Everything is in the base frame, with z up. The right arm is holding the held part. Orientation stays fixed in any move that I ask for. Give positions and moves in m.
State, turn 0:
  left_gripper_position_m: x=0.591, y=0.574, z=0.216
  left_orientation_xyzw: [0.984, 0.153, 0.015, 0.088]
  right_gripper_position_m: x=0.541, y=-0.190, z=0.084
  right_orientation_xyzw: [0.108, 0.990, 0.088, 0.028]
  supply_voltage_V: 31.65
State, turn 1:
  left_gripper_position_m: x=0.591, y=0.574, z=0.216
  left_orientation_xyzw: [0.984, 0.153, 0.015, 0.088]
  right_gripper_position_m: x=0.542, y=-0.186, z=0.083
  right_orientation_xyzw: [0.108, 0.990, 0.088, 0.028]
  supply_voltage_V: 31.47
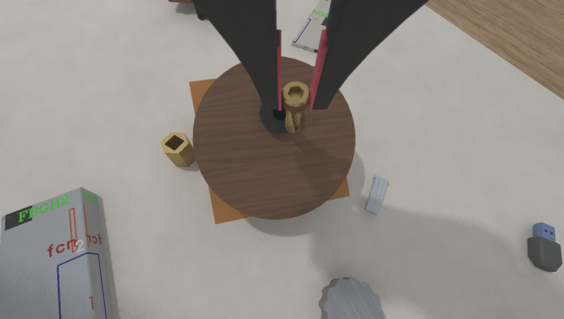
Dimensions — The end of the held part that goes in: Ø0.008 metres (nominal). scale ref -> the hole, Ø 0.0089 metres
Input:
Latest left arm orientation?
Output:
[0.984, 0.153, 0.015, 0.088]
